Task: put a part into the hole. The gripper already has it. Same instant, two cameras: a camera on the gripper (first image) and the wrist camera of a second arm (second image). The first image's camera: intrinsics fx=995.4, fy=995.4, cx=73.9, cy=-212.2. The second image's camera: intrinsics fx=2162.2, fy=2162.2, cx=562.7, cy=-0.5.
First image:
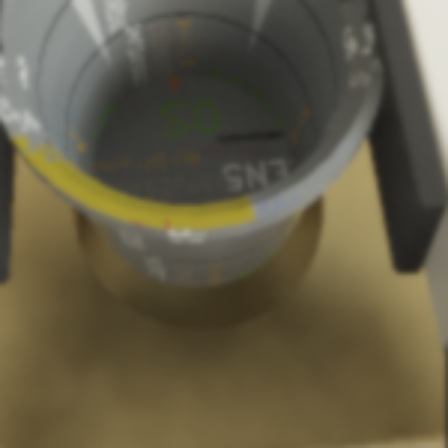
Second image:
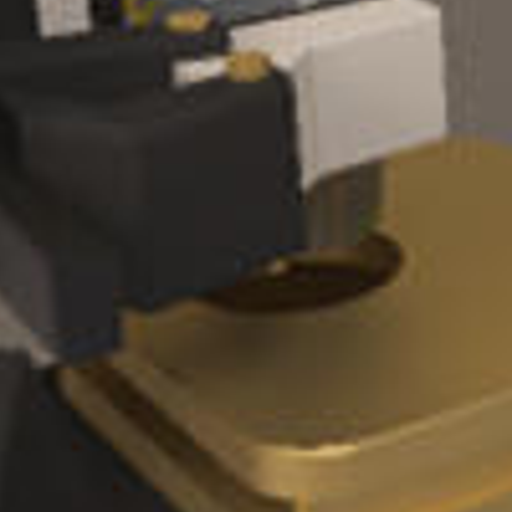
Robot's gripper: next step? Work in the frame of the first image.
It's lined up and straight, so guide it straight in.
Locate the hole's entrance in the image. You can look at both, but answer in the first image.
(195, 192)
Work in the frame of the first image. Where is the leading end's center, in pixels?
(191, 171)
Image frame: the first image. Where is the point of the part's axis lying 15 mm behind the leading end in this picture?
(186, 104)
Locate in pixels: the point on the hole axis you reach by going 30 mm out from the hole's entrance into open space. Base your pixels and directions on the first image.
(186, 54)
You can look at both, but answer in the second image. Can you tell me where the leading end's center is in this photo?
(287, 221)
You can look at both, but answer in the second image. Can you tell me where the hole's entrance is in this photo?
(291, 265)
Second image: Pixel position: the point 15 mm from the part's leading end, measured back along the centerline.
(277, 103)
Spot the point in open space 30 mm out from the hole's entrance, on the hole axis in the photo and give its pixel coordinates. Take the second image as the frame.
(272, 29)
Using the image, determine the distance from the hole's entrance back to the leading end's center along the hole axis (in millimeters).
5.7
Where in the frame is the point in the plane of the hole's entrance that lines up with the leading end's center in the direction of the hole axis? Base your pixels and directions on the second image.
(290, 264)
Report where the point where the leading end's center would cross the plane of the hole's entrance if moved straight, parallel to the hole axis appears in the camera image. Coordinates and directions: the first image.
(193, 193)
